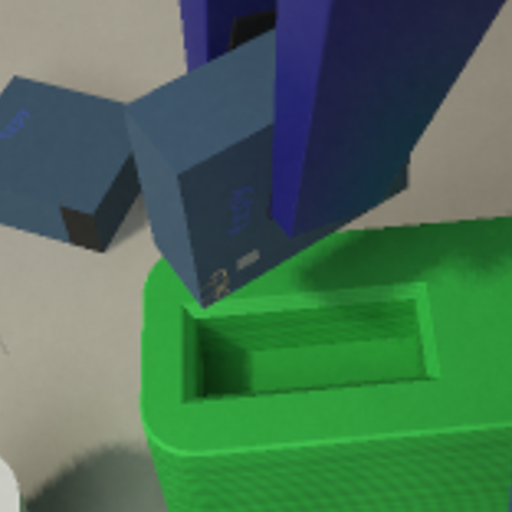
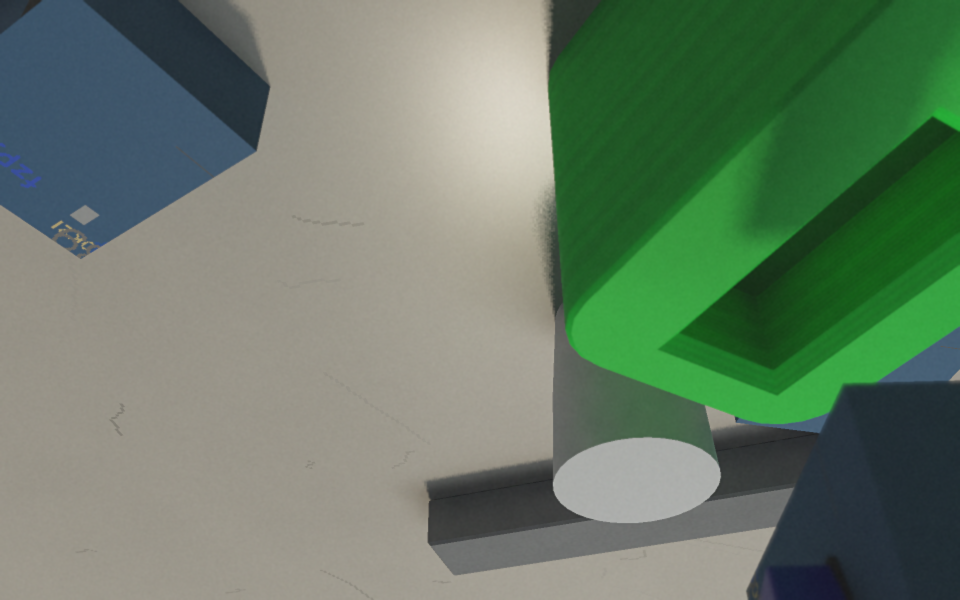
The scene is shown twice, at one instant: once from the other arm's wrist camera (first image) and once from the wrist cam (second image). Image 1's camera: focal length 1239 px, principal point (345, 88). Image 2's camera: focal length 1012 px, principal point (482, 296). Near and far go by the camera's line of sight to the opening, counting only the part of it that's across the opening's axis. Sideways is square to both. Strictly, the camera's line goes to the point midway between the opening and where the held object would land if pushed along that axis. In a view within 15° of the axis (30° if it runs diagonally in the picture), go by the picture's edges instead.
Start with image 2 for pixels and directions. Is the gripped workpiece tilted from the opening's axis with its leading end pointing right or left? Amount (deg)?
1 degree left

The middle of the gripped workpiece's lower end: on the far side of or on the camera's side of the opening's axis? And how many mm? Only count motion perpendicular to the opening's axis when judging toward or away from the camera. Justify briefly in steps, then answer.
Image 2: leading end at (865, 501), opening at (846, 273)
Image 1: leading end at (283, 215), opening at (308, 340)
Let g be the gap along the axis, d the offset away from image 2's camera, and s the offset to the right in image 2
s ≈ -4.1 mm
In image 2 it looks 18.8 mm out along the axis: 0.78 g + 0.63 d + 0.02 s = 18.8
In image 1 it looks 17.7 mm out along the axis: 0.53 g - 0.69 d - 0.49 s = 17.7
Solving: g = 26.3 mm, d = -2.6 mm
So: 2.6 mm to the camera's side

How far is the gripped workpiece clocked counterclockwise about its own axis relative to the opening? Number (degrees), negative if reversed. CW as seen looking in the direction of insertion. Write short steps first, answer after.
Across its leading end, its midline runs from (787, 503) to (943, 499)
Matched to the opening, that would run from (807, 482) to (919, 518)
So it's rolled about 30° counterclockwise
So: 30

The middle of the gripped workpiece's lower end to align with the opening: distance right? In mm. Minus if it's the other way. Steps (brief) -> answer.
Leading end at (865, 501), opening at (846, 273)
Gap along the axis ≈ 26.3 mm
Pushed straight in, it lands at (800, 270)
Its miss has a component of 43.1 px left
Scale that way ≈ 10.38 px/mm
Offset = 43.1 / 10.38 = 4.2 mm
So: 4.2

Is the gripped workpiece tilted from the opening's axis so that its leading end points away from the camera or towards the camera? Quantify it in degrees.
1 degree towards

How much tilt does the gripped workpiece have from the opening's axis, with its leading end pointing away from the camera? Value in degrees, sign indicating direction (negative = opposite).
-1

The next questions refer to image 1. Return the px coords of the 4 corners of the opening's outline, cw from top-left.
(193, 312), (415, 292), (427, 369), (194, 391)

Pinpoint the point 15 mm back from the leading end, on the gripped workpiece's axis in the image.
(277, 149)

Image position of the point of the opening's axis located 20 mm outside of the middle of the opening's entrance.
(301, 265)

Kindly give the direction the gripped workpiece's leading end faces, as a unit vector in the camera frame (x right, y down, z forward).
[0.02, 0.67, 0.74]

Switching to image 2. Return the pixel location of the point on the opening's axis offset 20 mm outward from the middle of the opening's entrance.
(899, 441)

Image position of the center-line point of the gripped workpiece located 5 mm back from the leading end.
(882, 556)

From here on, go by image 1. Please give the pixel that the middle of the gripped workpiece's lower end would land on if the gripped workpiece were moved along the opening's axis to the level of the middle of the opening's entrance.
(293, 317)
